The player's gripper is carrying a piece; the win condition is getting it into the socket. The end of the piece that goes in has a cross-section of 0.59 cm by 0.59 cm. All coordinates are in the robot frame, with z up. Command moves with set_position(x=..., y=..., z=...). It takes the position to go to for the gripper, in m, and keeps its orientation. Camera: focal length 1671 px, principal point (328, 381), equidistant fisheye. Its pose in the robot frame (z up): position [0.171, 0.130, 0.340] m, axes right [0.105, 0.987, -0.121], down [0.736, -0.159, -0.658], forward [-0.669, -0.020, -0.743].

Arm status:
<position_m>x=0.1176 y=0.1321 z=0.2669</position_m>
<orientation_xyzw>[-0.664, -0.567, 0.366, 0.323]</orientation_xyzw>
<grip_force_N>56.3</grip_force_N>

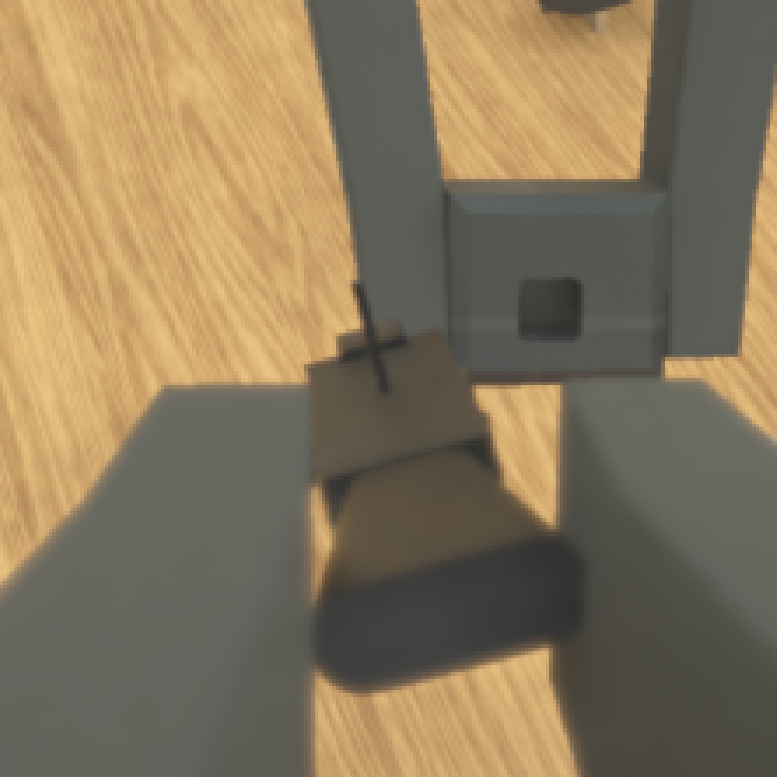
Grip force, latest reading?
56.3 N

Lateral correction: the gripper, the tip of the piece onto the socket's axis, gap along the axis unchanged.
set_position(x=0.1199, y=0.1512, z=0.2637)
